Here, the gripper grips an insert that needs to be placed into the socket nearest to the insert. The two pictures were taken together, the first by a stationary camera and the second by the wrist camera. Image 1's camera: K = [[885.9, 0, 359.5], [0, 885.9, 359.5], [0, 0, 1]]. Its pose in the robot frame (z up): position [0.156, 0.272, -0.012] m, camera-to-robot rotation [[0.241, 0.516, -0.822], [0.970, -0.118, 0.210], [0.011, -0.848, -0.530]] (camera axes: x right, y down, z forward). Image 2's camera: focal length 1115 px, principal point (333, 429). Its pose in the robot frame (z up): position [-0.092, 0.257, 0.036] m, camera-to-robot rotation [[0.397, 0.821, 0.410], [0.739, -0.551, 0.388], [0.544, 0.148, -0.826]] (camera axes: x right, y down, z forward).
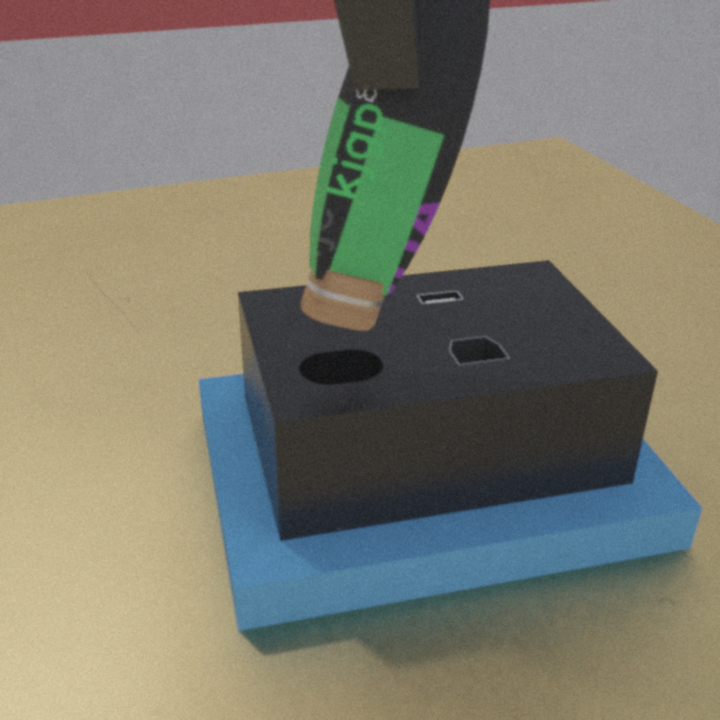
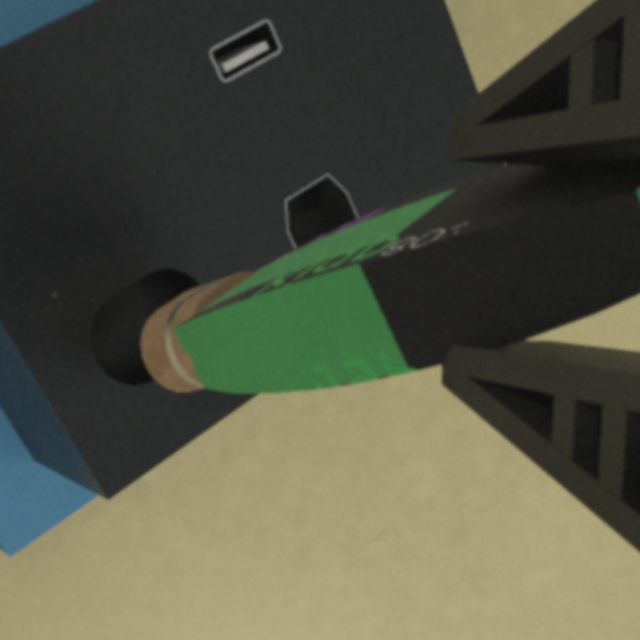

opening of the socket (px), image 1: (341, 366)
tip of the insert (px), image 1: (336, 317)
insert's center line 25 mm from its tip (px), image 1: (365, 226)
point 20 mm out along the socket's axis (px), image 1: (341, 301)
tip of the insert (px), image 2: (187, 340)
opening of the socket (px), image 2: (152, 327)
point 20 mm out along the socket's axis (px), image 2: (205, 336)
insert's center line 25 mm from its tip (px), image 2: (295, 310)
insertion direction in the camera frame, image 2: [-0.54, -0.15, 0.83]
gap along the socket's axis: 15.6 mm
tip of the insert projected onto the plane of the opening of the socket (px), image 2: (147, 332)
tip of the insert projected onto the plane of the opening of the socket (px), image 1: (337, 367)
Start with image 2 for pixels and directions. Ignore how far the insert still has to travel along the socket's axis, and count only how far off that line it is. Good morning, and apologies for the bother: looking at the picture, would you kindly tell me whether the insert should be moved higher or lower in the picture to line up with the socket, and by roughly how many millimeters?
Higher, by 1.1 mm
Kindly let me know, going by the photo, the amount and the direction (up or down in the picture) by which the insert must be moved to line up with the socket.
Up, 1.1 mm
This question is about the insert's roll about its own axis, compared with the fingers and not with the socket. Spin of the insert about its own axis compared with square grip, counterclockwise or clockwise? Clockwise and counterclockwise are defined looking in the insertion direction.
counterclockwise
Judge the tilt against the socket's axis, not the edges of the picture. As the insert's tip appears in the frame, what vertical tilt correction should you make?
Tip tilted up
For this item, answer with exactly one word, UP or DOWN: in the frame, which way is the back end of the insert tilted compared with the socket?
UP
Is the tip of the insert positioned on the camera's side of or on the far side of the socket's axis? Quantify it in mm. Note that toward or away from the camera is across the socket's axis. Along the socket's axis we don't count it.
0.7 mm to the camera's side
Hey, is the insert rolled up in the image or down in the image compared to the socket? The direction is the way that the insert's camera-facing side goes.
up
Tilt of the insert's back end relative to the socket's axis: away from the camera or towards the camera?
away
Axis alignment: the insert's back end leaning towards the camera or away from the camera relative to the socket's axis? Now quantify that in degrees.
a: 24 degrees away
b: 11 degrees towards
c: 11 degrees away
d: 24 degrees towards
c
